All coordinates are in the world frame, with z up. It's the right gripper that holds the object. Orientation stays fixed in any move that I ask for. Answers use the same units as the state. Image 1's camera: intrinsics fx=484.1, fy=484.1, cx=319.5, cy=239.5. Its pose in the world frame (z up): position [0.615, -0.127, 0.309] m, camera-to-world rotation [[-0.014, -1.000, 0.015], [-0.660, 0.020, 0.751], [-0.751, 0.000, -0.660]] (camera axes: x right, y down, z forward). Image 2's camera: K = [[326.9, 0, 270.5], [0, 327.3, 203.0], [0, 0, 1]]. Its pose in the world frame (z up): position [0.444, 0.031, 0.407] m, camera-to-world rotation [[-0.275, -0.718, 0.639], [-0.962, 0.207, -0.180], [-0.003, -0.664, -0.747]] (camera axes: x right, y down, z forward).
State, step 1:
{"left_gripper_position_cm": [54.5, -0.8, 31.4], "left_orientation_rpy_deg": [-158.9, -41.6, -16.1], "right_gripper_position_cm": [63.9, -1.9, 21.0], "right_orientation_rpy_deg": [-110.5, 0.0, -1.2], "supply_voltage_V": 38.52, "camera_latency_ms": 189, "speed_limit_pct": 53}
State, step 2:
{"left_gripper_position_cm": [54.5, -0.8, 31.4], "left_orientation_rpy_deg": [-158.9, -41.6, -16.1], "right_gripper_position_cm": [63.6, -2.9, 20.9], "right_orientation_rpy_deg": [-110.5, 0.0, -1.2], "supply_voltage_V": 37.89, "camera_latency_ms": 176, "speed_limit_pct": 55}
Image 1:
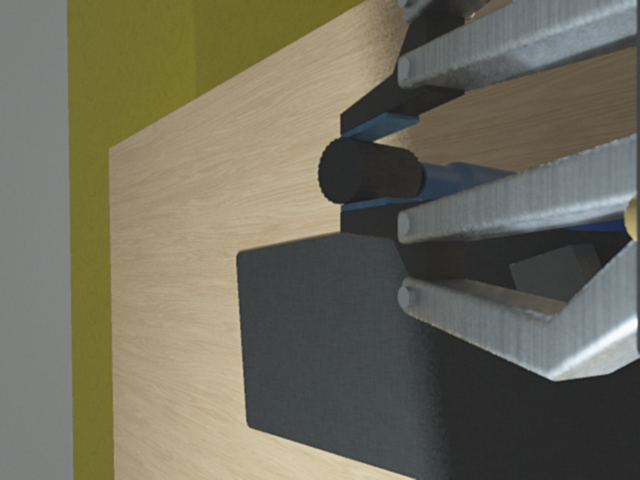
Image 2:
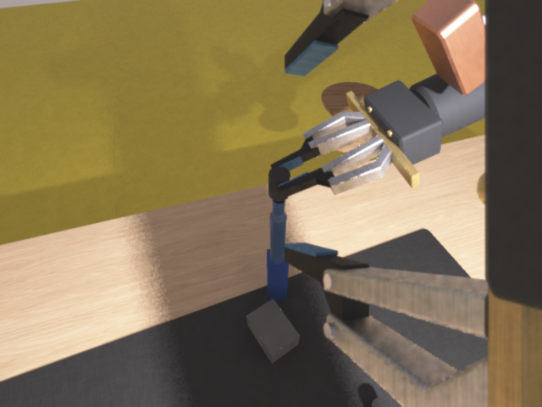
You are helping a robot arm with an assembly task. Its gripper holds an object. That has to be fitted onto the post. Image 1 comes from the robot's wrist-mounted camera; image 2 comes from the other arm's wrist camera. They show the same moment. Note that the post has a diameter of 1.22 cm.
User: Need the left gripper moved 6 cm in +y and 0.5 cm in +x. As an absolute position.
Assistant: [55.0, 5.2, 31.4]

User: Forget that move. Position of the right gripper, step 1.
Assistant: [63.9, -1.9, 21.0]
